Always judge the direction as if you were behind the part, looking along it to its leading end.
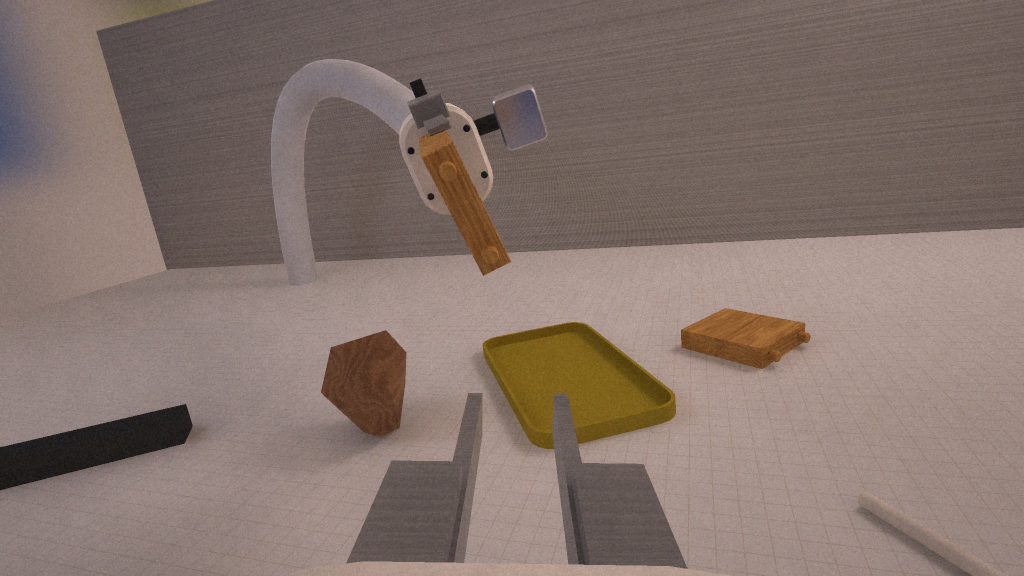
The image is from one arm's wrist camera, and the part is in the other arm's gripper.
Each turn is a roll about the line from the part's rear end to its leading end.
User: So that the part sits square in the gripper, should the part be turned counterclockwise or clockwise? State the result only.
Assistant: Counterclockwise

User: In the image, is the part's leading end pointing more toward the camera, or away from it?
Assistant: Toward
